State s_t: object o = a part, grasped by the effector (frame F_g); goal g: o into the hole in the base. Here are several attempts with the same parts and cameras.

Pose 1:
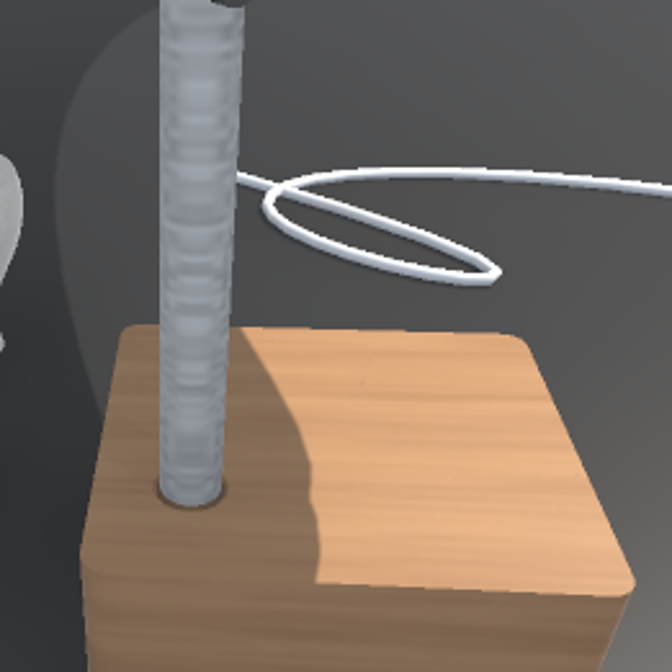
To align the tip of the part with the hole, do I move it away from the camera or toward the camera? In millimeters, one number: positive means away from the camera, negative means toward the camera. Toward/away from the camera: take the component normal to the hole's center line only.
0.0
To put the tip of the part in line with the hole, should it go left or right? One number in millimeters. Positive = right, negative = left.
0.0

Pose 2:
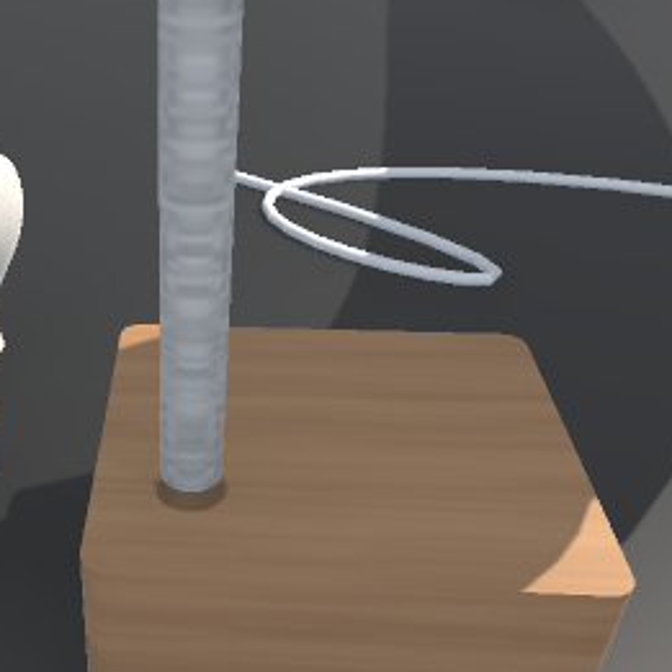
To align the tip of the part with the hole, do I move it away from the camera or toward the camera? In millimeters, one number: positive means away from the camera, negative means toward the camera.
0.0
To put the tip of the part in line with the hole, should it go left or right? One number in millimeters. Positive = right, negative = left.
0.0

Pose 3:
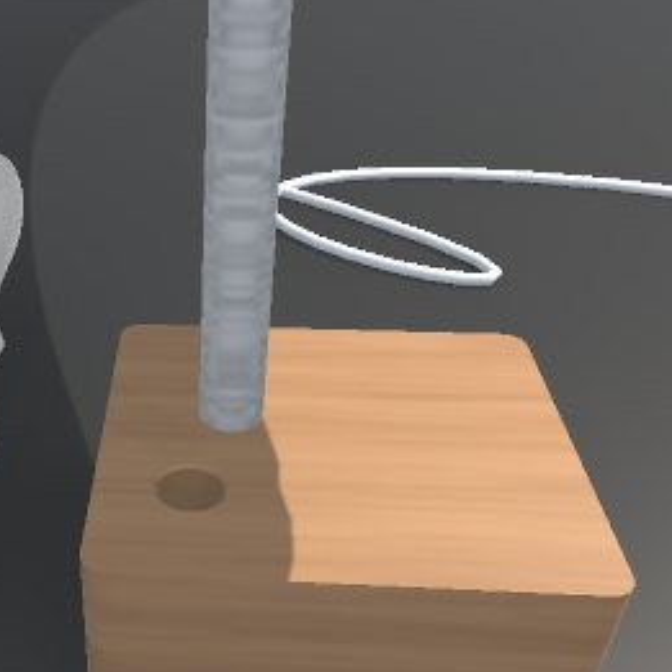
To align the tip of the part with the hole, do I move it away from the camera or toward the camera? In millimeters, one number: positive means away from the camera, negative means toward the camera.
-2.2
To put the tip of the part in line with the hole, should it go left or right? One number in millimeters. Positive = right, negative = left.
-4.7

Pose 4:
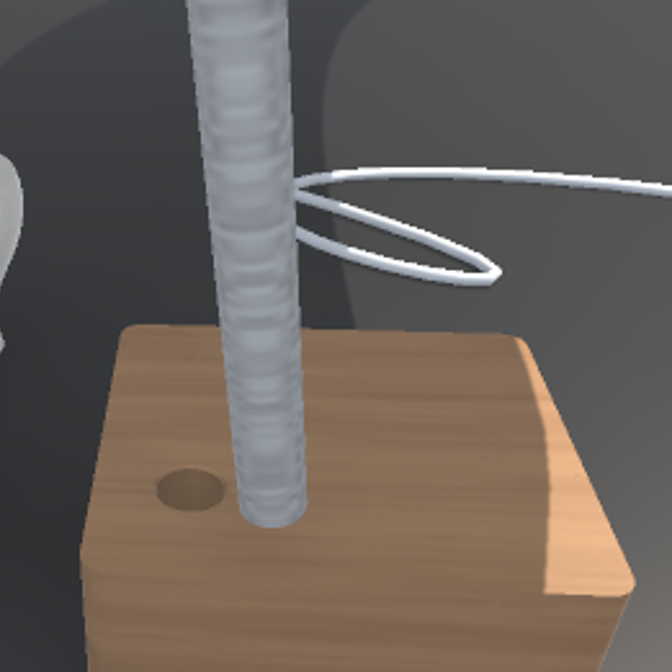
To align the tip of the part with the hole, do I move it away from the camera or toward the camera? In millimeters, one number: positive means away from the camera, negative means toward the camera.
+9.4
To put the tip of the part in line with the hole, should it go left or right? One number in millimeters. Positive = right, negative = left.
-10.0

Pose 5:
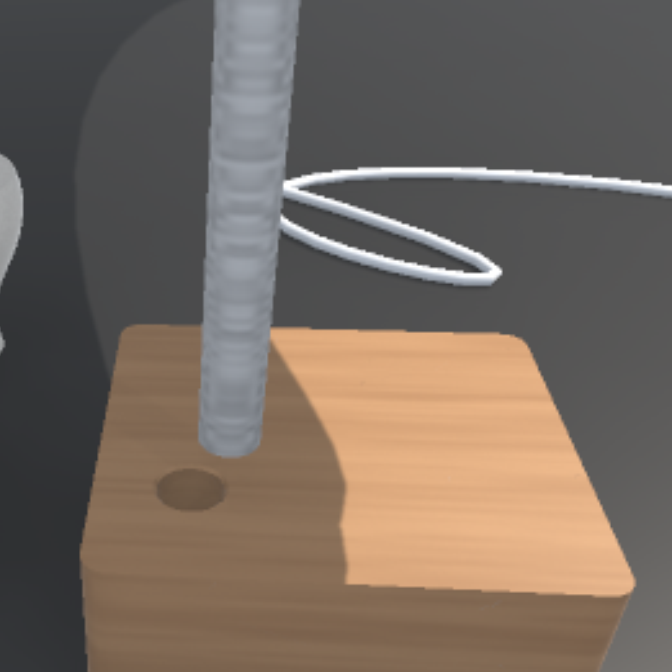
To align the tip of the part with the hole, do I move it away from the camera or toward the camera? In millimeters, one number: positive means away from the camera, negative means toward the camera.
-2.4
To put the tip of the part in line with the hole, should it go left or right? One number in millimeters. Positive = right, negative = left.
-4.6

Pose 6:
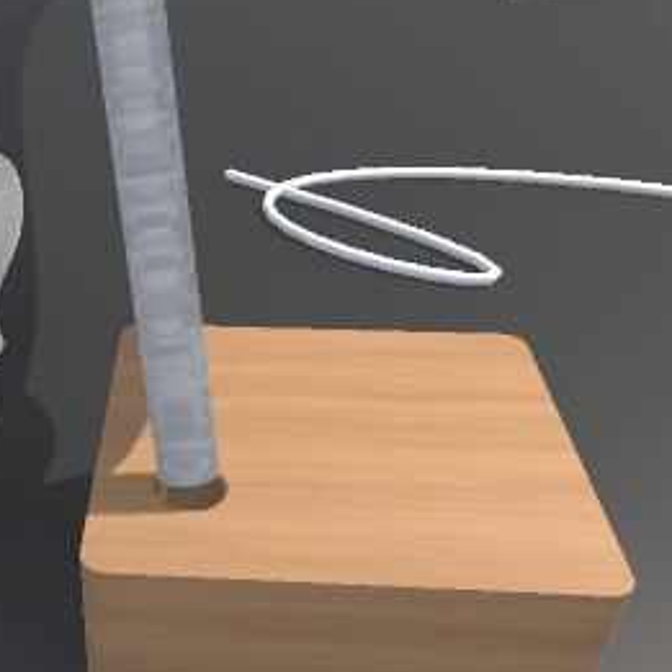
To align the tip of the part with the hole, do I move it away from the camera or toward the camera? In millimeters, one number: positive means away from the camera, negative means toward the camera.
+0.3
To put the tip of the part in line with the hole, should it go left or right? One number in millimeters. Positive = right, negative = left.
+0.2

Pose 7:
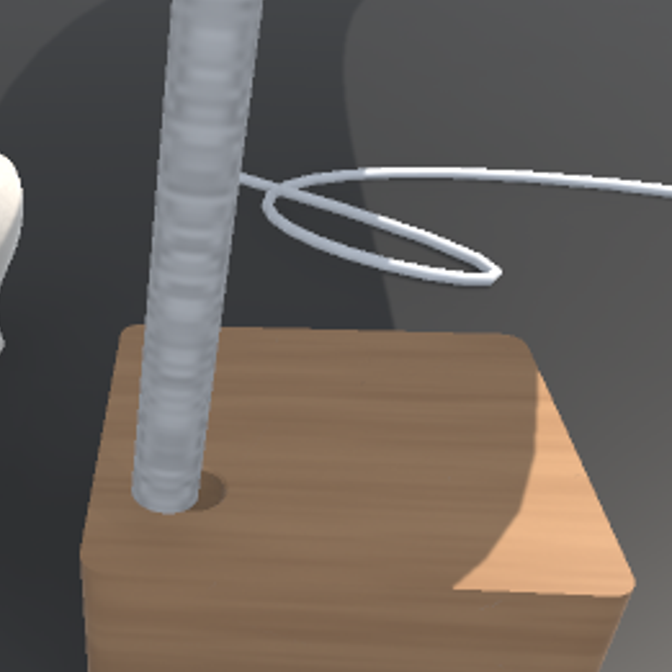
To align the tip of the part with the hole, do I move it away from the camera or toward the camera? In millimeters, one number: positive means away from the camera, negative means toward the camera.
+8.5
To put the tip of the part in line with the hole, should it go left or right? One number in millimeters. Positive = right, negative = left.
+3.1

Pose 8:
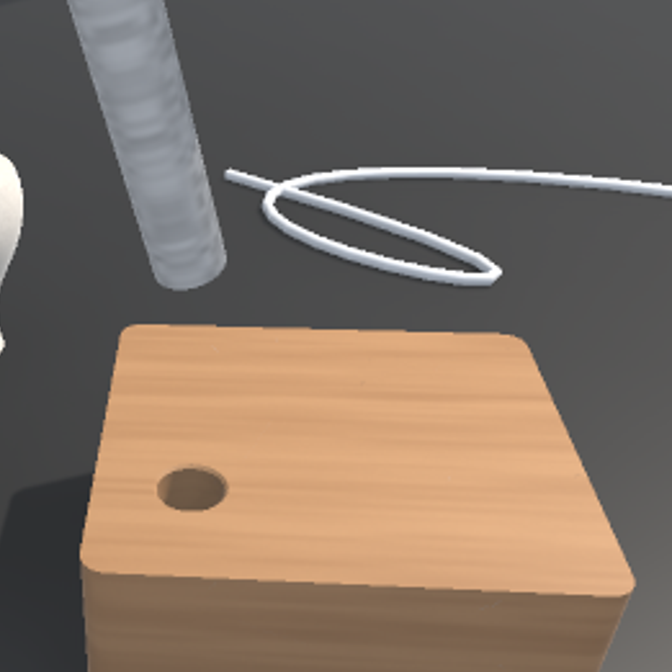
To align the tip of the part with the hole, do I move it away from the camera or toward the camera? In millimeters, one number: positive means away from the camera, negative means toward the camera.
+2.5
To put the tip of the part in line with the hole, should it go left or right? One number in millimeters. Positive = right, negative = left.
+0.6
